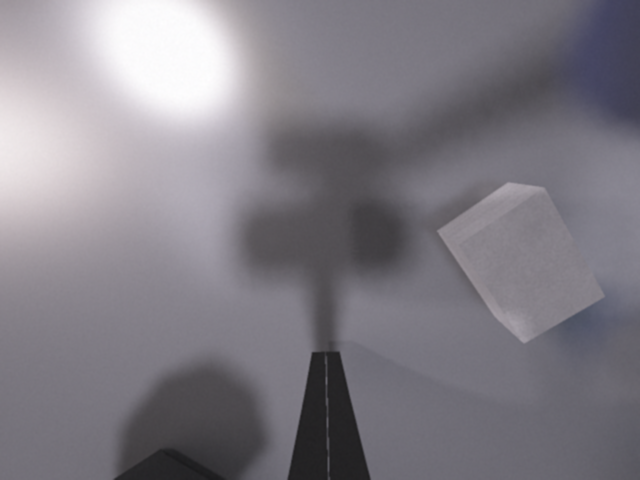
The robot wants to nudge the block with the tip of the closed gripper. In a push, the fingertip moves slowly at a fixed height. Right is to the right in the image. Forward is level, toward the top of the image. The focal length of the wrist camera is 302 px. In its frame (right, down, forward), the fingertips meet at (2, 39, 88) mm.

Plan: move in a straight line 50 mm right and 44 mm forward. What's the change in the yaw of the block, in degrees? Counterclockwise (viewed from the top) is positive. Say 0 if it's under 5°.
-39
